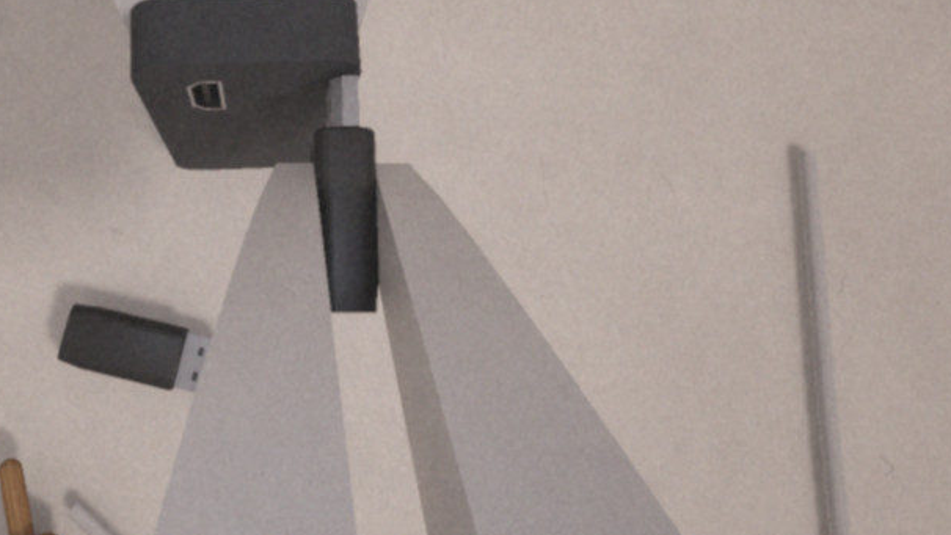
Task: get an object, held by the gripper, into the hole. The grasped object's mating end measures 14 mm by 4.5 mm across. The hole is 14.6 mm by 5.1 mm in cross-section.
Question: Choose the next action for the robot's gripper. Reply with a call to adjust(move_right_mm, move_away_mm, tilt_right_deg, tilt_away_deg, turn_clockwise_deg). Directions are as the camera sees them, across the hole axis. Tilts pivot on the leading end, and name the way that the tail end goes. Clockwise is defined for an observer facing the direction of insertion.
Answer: adjust(-24.2, 5.3, 2, -1, 0)
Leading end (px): [340, 87]
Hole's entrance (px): [206, 96]
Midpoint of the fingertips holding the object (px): [340, 192]
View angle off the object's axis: 72°
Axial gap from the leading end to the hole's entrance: 1.4 mm
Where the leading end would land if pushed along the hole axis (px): [340, 80]
